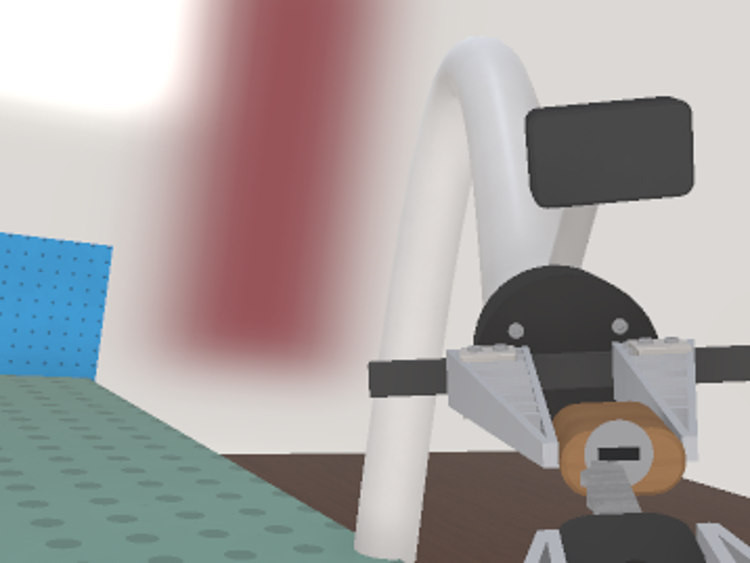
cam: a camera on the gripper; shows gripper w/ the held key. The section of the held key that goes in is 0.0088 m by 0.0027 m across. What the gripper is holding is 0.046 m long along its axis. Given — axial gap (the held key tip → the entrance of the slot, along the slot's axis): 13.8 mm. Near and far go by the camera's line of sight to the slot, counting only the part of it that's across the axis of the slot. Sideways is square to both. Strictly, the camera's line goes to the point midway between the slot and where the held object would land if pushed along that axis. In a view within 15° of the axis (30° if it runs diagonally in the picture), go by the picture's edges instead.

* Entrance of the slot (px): (618, 454)
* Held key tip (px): (597, 466)
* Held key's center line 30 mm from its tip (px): (623, 541)
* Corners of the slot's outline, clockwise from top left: (597, 448), (639, 446), (640, 459), (597, 461)
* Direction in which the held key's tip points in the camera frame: [-0.01, -0.18, 0.98]
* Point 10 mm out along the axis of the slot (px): (627, 467)
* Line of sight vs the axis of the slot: 18°
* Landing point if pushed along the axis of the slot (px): (588, 448)
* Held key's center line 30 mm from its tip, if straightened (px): (624, 520)
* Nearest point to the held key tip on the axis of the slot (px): (630, 473)
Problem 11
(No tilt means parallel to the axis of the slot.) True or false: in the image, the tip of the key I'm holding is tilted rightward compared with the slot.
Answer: True
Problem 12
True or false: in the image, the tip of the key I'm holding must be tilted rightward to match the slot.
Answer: False
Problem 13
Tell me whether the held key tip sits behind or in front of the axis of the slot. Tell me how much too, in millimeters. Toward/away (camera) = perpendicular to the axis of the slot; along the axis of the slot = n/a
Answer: In front, 4.3 mm
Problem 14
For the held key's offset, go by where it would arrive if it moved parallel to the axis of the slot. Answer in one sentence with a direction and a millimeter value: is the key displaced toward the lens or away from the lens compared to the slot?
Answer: It is displaced 4.3 mm toward the lens.
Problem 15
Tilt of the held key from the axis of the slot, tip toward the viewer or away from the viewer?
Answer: Toward
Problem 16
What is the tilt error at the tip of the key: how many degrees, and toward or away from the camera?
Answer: 6° toward the camera
